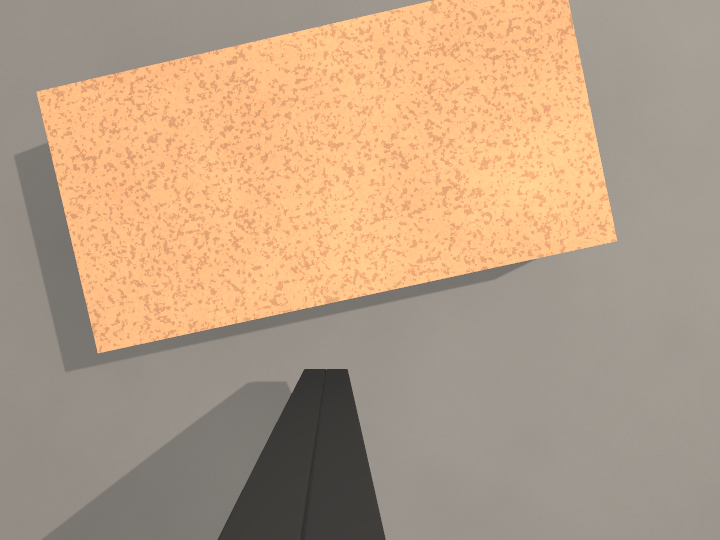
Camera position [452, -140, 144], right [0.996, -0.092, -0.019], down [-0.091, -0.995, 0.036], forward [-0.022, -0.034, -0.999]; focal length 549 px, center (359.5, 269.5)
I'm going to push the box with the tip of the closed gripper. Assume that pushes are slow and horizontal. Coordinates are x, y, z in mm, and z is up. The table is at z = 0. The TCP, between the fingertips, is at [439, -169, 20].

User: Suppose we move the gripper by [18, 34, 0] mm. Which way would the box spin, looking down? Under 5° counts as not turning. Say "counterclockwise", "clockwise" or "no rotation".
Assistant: counterclockwise

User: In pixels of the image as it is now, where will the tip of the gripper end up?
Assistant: [393, 225]

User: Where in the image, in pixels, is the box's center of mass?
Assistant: [330, 174]

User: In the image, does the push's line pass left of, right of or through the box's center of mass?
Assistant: Right of it

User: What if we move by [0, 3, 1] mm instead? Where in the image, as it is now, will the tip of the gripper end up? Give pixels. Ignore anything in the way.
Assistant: [325, 369]

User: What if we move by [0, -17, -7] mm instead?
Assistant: [336, 443]
